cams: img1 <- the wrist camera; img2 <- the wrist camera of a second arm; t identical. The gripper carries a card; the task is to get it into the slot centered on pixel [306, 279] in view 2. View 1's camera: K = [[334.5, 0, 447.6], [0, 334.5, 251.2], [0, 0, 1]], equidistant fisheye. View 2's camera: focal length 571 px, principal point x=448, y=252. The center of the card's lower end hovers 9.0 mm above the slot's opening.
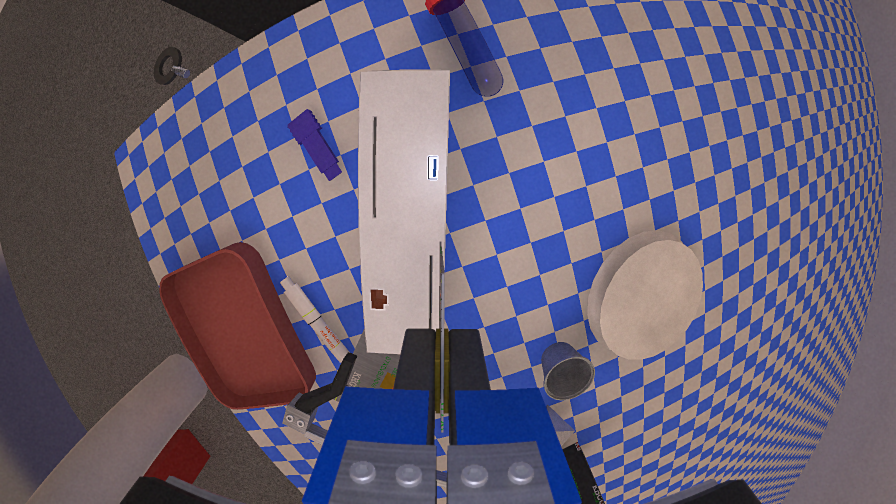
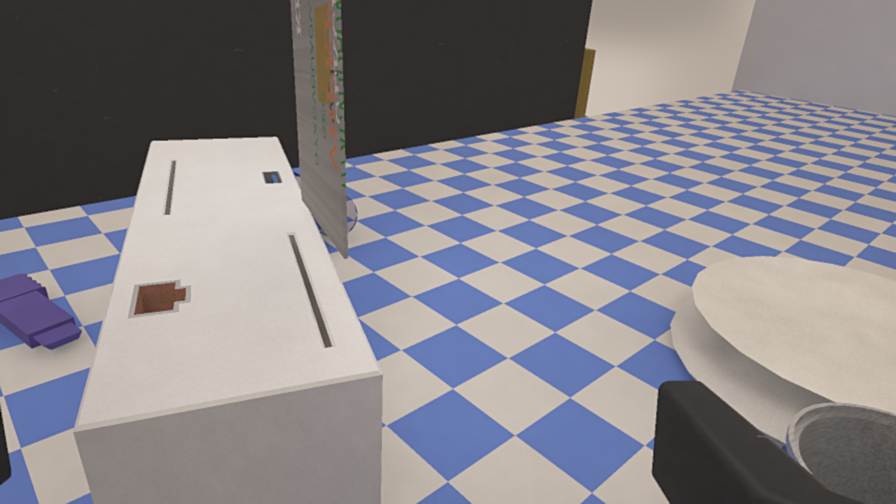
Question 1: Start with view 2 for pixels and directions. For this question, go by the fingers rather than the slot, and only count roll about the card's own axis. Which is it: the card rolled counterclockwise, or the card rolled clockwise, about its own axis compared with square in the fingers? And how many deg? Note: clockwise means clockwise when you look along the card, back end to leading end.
Counterclockwise, 0.1°

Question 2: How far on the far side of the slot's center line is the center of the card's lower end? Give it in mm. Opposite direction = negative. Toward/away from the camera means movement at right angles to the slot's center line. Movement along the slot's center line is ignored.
10.8

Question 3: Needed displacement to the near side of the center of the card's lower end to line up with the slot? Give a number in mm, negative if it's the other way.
10.8

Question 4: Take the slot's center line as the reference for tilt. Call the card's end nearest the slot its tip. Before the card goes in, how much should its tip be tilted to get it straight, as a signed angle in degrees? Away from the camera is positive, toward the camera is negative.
+7.7°

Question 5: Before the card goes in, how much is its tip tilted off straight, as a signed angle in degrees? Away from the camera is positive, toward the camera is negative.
-7.7°

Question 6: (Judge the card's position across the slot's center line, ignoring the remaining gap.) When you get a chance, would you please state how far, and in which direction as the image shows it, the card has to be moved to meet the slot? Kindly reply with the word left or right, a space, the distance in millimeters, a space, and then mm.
left 3.8 mm

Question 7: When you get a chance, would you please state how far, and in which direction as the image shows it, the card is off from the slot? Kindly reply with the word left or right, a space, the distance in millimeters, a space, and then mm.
right 3.8 mm
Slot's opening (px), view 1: x=430, y=301
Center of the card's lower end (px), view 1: x=440, y=290
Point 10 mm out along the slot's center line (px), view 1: x=429, y=308
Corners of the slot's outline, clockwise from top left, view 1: x=429, y=257, x=432, y=257, x=431, y=340, x=429, y=340
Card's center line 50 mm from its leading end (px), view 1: x=441, y=322
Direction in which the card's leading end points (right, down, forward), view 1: [-0.03, -0.13, 0.99]
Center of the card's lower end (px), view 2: x=320, y=224
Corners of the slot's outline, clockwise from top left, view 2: x=288, y=234, x=294, y=234, x=331, y=342, x=324, y=343
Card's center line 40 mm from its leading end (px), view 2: x=313, y=49
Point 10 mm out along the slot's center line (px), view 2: x=304, y=240
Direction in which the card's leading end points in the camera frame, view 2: [-0.03, 0.95, 0.31]
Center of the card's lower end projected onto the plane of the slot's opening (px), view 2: x=322, y=258
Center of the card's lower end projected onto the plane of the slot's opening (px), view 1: x=440, y=285
